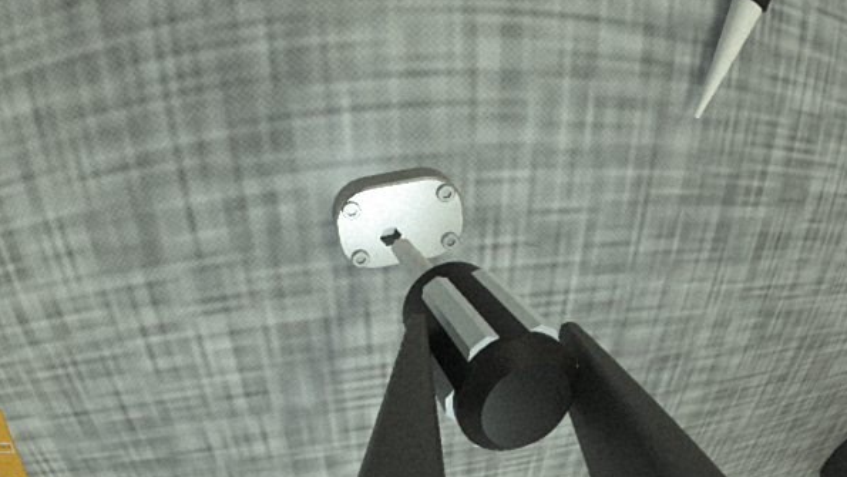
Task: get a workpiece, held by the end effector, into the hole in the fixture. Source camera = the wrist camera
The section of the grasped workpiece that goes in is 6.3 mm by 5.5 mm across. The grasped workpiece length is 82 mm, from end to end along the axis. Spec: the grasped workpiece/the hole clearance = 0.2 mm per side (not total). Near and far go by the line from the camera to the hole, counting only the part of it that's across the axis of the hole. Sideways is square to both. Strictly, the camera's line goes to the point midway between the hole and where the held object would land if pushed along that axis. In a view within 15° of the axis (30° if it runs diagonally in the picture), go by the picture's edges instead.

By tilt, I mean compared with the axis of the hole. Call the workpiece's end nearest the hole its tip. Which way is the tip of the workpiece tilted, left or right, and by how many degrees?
Left, 5.4 degrees
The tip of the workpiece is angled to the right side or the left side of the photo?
It is angled to the left side.
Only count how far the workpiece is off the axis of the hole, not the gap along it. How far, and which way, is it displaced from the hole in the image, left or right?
1.4 mm right
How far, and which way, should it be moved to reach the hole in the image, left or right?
1.4 mm left
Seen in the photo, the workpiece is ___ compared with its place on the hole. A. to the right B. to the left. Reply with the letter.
A
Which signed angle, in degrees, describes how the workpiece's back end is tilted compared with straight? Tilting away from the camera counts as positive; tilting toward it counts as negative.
-6.6°
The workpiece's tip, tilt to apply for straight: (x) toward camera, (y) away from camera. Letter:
x
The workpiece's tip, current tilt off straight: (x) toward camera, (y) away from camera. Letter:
y
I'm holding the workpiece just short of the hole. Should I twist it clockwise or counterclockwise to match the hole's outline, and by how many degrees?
Counterclockwise, 9.4 degrees.
